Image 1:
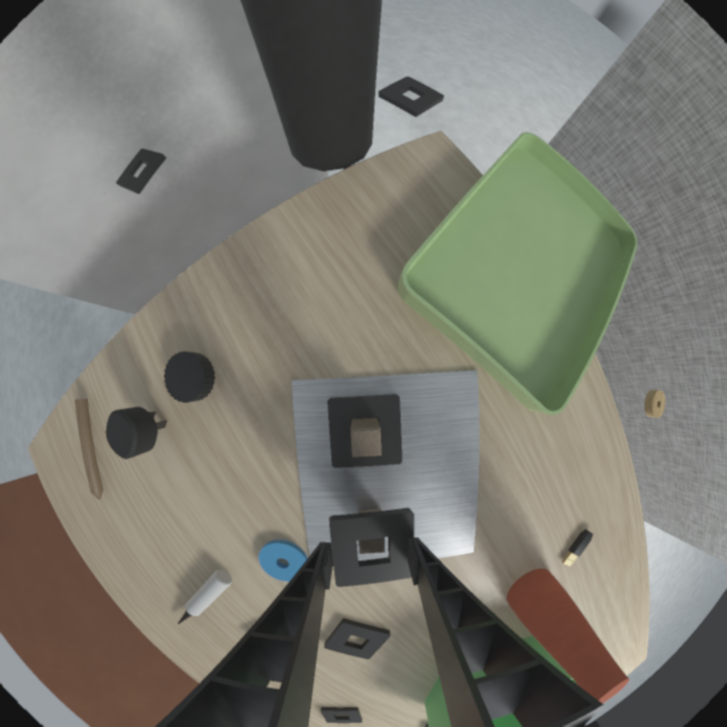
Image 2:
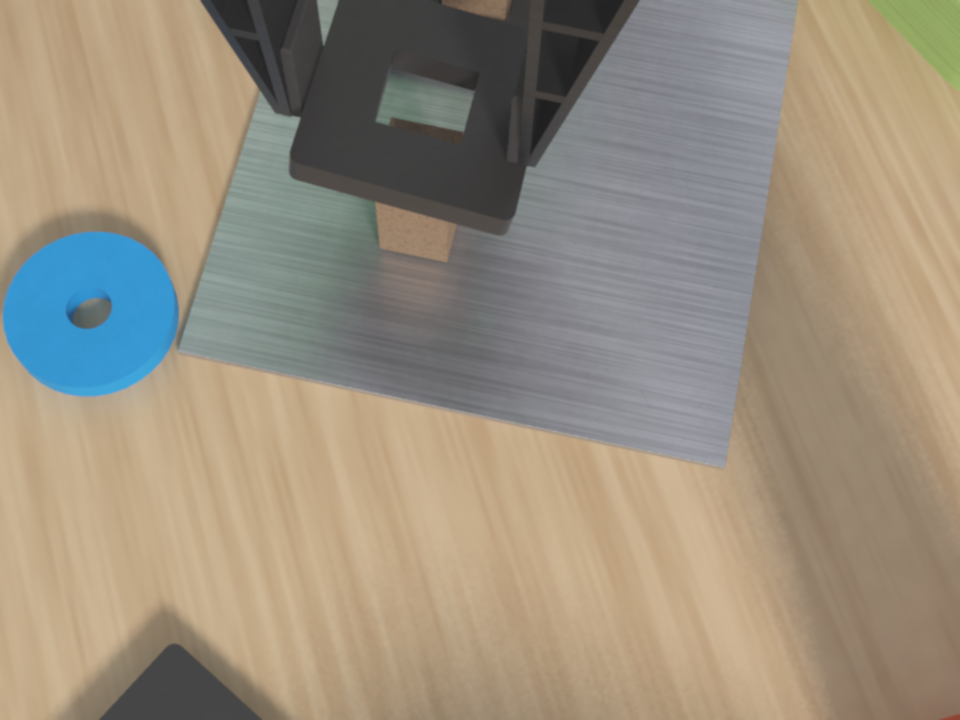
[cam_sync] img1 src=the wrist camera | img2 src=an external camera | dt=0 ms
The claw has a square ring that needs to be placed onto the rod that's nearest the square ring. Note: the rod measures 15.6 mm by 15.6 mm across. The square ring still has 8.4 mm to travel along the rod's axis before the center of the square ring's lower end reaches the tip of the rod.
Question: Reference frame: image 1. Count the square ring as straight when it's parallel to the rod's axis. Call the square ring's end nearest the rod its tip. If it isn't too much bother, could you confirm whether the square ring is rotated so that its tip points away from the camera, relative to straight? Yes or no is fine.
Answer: Yes
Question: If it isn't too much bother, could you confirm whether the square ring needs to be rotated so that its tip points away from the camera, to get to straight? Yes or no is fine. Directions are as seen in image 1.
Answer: No
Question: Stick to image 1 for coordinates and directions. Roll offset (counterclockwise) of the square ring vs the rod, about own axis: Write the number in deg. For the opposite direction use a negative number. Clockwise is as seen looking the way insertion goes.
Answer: -0.4
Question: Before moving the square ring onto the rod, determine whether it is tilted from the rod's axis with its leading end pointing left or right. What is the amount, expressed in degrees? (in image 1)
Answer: 7.4° left
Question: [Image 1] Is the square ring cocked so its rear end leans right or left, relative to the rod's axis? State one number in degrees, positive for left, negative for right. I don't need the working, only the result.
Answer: -7.4
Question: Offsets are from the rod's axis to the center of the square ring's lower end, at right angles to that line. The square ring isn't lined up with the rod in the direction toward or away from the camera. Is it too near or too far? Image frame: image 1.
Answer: Too near
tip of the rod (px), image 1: (371, 544)
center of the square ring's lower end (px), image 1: (372, 546)
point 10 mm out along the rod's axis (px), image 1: (372, 553)
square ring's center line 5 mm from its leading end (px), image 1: (373, 550)
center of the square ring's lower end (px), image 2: (423, 114)
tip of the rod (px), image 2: (418, 153)
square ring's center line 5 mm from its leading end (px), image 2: (426, 101)
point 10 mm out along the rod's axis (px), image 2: (418, 128)
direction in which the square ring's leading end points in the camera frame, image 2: [-0.16, 0.37, 0.91]
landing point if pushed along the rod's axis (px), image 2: (423, 136)
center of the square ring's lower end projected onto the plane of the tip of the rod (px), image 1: (371, 538)
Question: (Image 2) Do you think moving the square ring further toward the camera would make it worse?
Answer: No
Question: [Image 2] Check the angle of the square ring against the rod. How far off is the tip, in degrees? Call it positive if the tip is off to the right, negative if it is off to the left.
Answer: -7.8°
